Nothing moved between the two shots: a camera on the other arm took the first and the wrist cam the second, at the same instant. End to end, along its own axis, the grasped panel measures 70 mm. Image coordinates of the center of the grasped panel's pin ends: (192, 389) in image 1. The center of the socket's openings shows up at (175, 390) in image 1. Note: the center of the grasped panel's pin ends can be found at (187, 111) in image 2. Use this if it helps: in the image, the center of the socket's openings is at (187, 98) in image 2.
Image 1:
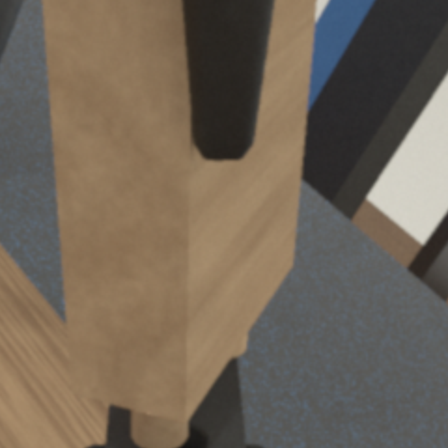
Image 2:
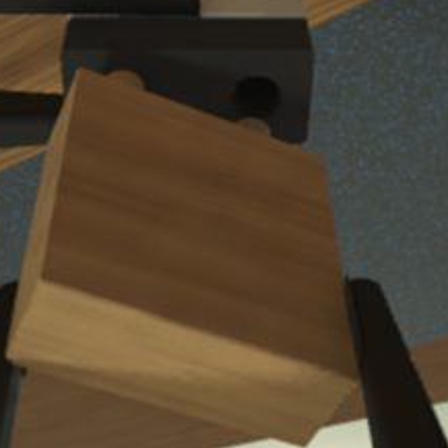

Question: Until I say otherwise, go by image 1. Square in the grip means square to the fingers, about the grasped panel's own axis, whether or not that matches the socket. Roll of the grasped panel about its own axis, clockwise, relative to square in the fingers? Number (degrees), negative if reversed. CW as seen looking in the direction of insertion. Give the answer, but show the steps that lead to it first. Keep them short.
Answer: Across its tip, its midline runs from (169, 383) to (216, 395)
Square in the fingers, that would run from (167, 389) to (217, 389)
So it's rolled about 23° clockwise
=> 23
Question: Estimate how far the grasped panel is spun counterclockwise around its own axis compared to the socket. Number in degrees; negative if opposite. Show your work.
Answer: Across its tip, its midline runs from (169, 383) to (216, 395)
Matched to the socket, that would run from (167, 389) to (217, 389)
So it's rolled about 23° clockwise
=> -23
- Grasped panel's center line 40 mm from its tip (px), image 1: (197, 158)
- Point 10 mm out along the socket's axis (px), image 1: (175, 339)
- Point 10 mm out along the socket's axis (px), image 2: (187, 126)
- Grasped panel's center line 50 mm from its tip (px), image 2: (184, 279)
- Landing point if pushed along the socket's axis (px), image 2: (187, 110)
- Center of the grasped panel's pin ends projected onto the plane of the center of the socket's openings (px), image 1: (192, 390)
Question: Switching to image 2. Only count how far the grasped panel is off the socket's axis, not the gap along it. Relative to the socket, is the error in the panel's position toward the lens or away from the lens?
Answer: Away from the lens
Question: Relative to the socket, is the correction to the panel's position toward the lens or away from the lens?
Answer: Toward the lens
